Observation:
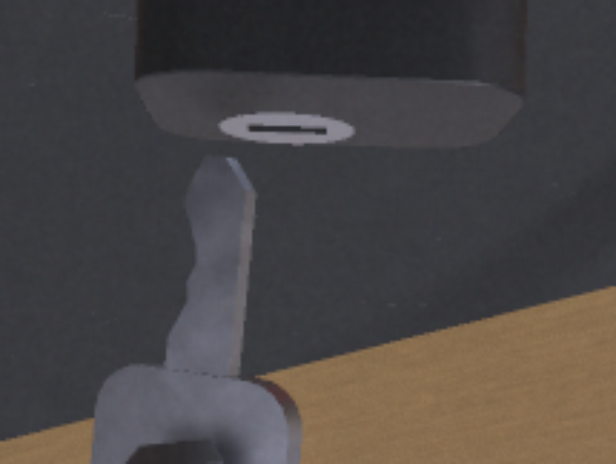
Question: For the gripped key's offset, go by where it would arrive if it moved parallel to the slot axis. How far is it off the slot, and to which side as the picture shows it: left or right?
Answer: 6.1 mm to the left
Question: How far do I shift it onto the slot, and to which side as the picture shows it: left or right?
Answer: 6.1 mm to the right
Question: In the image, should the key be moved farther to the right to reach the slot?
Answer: Yes
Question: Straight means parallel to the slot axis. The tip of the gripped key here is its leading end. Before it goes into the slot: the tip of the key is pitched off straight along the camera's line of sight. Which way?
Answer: Toward the lens
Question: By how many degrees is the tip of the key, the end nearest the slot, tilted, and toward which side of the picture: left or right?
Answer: 4° to the right
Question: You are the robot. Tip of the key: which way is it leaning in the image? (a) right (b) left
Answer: a
